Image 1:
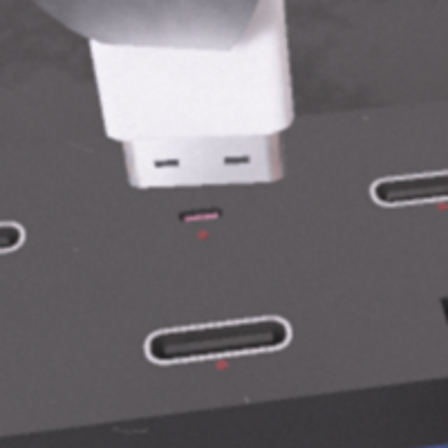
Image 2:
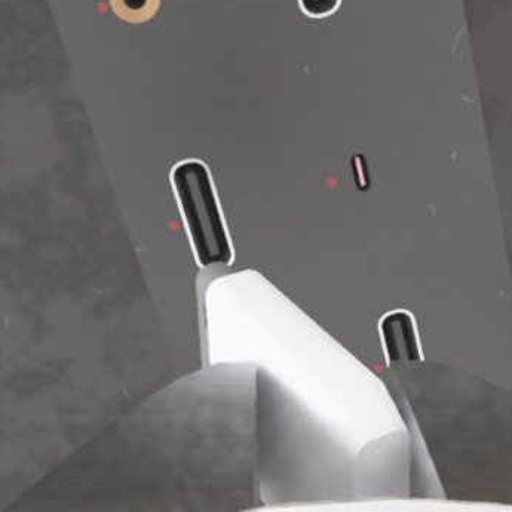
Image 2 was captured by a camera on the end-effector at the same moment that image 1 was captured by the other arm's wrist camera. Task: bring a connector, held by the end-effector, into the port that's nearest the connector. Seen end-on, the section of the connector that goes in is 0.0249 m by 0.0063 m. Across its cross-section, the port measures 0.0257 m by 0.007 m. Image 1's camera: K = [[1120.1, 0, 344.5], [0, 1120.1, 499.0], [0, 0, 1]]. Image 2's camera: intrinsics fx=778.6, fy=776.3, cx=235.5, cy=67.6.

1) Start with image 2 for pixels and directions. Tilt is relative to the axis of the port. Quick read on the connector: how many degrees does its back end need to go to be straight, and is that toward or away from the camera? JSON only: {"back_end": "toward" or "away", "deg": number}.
{"back_end": "away", "deg": 4}
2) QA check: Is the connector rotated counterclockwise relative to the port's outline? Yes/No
No
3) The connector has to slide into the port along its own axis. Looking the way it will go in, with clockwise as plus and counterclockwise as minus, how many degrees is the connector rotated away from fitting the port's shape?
+13°
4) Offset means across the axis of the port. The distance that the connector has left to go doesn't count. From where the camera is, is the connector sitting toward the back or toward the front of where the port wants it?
back
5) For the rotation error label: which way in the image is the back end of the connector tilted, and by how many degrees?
Right, 21°
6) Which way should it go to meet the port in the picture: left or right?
Left
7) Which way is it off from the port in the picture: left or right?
Right
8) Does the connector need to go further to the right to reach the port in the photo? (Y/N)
N
